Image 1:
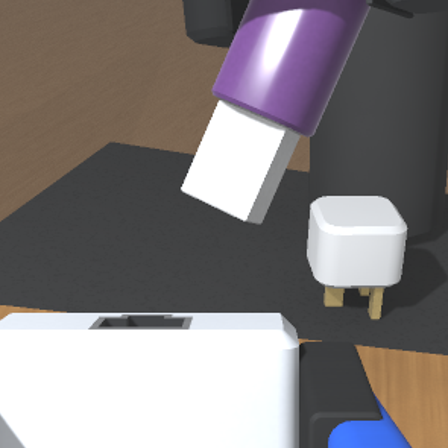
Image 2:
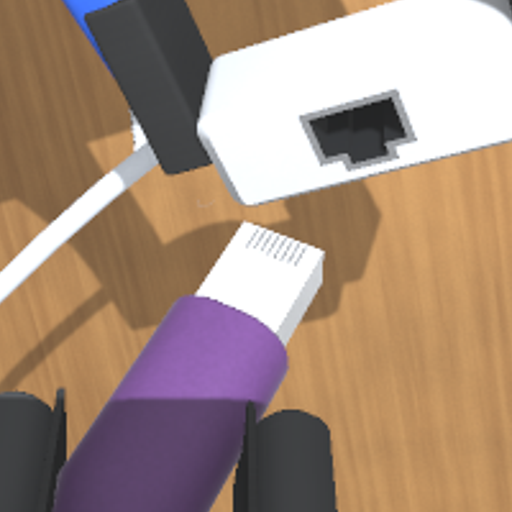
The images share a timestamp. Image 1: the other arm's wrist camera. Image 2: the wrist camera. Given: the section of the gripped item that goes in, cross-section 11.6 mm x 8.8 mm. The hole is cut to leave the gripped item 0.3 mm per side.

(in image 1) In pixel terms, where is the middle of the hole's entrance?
(142, 323)
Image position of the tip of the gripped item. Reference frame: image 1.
(220, 207)
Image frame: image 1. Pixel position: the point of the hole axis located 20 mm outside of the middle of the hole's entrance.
(140, 188)
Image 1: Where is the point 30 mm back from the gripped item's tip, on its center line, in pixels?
(301, 22)
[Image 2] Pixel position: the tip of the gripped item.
(284, 250)
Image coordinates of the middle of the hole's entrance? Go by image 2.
(357, 128)
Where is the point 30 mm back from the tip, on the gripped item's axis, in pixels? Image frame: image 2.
(172, 431)
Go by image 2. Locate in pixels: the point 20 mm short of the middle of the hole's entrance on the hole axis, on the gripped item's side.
(355, 223)
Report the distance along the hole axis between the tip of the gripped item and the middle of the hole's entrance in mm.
17 mm
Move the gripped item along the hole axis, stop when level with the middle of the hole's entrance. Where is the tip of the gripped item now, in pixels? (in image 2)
(292, 171)
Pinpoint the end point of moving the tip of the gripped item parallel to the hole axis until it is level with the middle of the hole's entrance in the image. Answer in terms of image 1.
(221, 317)
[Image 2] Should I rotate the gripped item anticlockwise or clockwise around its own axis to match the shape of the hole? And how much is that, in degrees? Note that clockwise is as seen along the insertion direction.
anticlockwise, 23 degrees
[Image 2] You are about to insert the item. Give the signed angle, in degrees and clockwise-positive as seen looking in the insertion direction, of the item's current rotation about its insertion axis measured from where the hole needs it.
+23°
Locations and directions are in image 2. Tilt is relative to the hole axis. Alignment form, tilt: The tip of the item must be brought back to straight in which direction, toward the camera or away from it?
The tip must be brought back 9° away from the camera.
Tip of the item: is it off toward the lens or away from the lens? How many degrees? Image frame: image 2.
Toward the lens, 9°
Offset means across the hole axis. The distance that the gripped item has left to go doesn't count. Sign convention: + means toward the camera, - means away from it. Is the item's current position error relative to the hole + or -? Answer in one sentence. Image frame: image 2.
The error is -.
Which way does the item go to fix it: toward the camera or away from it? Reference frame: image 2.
Toward the camera, 9 mm.
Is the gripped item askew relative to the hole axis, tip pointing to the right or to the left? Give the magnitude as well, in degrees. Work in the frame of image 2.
right, 22 degrees
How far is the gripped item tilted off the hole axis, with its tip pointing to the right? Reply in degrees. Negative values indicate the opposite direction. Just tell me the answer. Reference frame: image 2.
22
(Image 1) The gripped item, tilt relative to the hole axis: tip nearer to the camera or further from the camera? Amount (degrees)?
further, 2 degrees
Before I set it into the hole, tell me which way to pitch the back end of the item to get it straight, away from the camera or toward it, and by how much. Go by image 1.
Away from the camera by 2°
